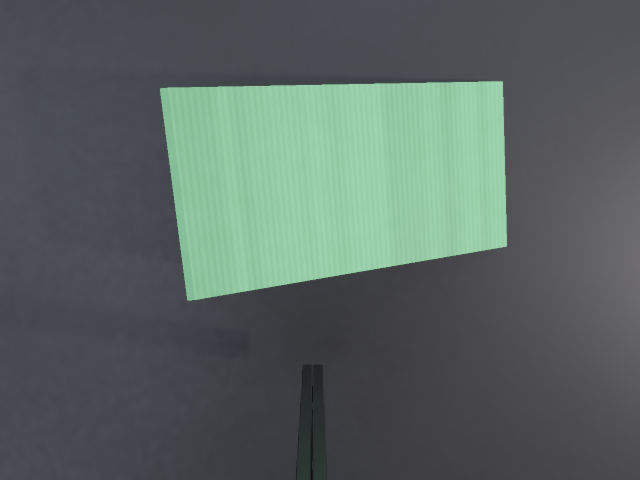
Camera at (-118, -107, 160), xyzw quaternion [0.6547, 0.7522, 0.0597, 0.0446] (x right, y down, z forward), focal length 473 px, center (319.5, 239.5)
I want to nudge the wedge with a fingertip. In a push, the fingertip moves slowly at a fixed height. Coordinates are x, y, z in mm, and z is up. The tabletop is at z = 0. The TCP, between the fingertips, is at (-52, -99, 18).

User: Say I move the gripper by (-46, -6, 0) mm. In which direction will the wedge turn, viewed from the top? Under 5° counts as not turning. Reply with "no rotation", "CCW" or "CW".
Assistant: no rotation

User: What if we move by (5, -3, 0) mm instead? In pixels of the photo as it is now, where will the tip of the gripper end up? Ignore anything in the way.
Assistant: (300, 392)

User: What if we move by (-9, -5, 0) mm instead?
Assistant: (300, 349)

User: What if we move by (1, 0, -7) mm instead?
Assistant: (312, 371)
